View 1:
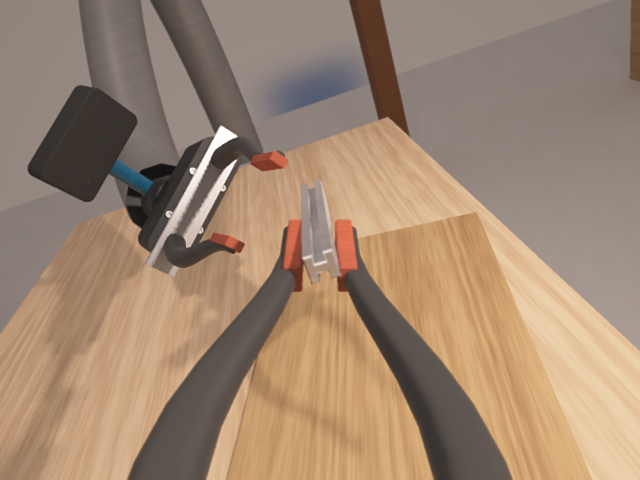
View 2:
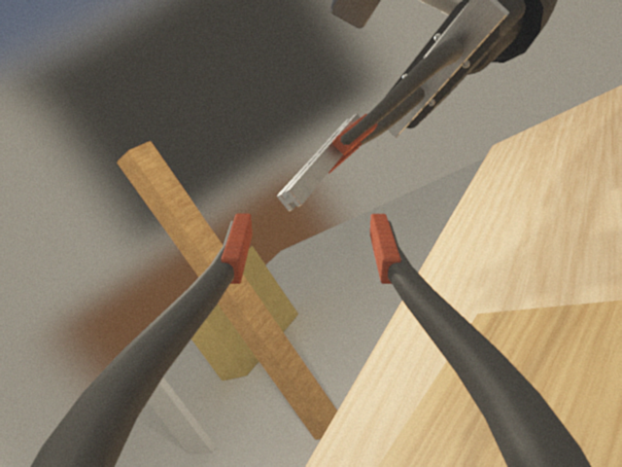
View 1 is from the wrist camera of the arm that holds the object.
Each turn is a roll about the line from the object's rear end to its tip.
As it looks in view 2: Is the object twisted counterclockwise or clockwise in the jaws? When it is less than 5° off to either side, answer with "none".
clockwise

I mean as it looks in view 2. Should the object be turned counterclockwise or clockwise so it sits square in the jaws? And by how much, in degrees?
counterclockwise, 17°

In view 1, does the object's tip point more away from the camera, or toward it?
away

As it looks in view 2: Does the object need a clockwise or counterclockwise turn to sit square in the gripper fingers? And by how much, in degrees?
counterclockwise, 17°
